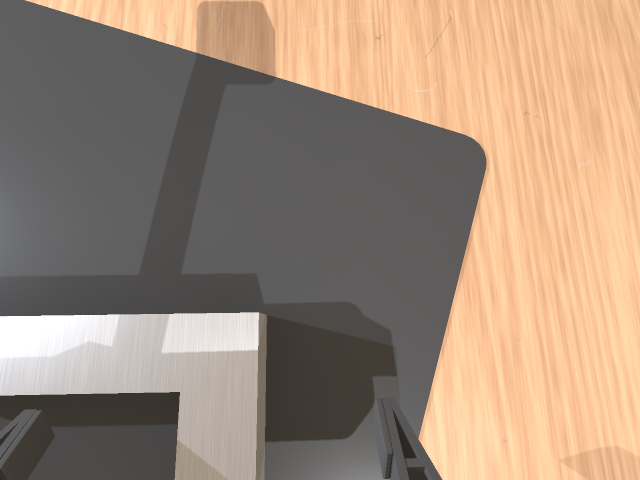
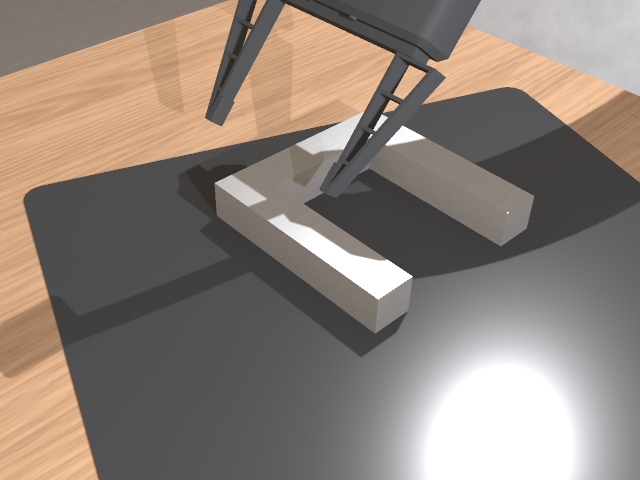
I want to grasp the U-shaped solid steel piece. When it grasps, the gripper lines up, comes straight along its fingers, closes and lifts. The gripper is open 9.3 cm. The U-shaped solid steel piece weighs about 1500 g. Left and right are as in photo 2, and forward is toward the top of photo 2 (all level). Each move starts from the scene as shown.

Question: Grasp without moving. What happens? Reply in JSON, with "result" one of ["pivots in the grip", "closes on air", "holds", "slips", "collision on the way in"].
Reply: {"result": "closes on air"}

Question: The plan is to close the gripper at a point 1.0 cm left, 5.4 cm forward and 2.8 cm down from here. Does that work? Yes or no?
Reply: No

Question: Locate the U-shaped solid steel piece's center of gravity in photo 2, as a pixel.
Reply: [357, 196]
